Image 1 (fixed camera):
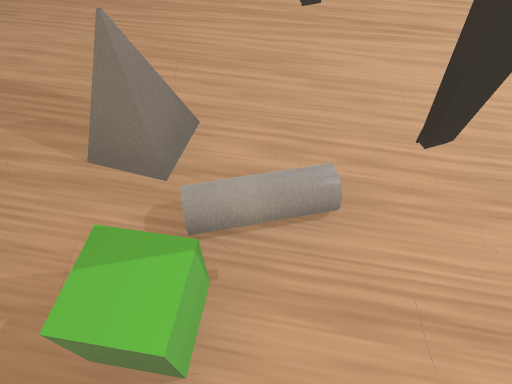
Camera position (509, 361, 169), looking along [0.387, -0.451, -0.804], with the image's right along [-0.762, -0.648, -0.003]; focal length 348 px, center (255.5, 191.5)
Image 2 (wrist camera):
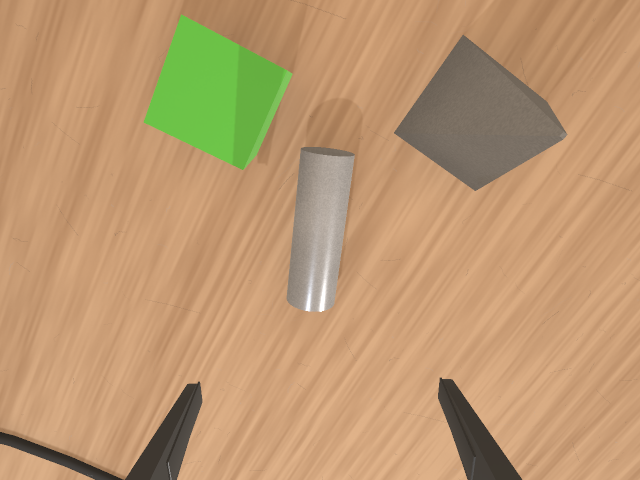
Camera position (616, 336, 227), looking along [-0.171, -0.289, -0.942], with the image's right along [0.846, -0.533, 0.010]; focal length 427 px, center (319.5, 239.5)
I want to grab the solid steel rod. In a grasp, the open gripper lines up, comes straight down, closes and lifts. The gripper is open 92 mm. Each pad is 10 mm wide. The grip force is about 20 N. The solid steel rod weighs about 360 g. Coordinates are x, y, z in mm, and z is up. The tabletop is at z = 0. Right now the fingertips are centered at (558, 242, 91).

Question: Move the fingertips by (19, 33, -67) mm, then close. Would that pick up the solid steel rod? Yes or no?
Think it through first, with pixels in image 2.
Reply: Open fingertips: (224, 240) and (406, 237)
Their height above the table: 24 mm
Way in: clear.
The fingers overlap it by 3 mm from their tips.
They meet a corner or a slope.
That's too steep for friction to hold.
Answer: No
